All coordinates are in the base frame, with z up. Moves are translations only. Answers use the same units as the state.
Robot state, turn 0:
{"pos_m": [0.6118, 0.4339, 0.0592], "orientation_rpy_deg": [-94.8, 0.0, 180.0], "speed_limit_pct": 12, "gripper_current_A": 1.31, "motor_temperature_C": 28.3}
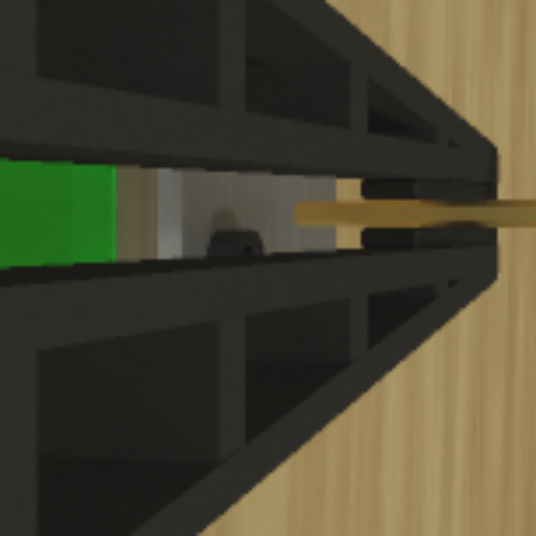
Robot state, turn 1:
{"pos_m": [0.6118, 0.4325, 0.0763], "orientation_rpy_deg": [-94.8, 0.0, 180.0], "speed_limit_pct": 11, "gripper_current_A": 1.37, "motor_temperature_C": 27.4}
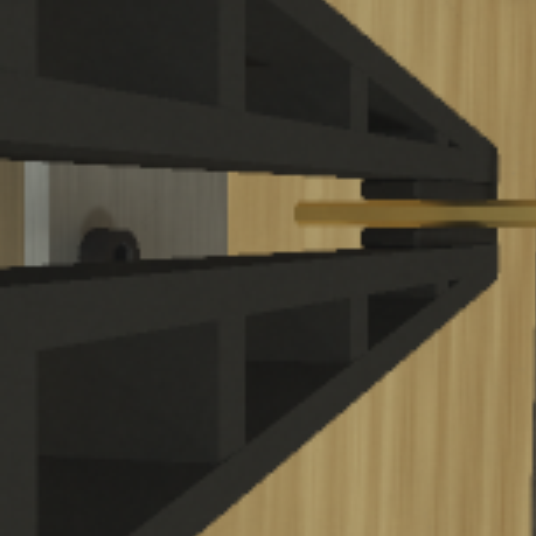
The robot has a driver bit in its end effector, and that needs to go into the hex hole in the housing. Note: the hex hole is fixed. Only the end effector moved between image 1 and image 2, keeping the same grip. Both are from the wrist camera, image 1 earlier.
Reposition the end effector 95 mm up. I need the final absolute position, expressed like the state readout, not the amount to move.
[0.6118, 0.4325, 0.1713]
